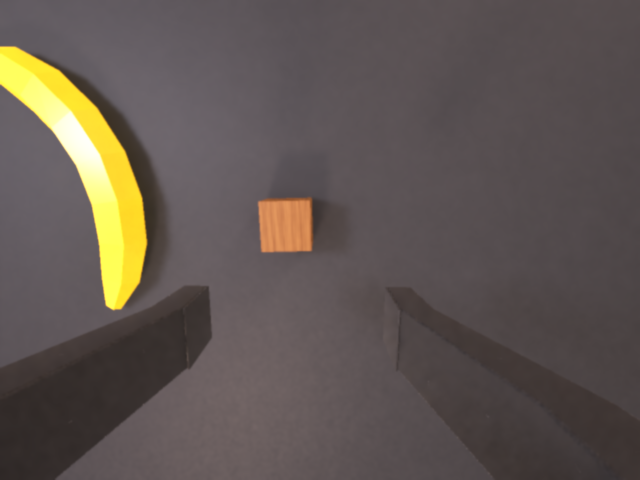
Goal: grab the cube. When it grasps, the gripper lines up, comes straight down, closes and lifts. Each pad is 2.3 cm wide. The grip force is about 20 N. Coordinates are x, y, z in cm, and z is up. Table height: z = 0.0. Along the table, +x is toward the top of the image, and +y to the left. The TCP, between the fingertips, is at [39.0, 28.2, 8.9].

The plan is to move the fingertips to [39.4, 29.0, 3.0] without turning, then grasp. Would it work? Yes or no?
No

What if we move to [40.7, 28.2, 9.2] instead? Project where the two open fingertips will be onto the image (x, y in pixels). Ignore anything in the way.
[205, 276] and [387, 277]

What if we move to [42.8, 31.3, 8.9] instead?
[126, 222] and [309, 223]
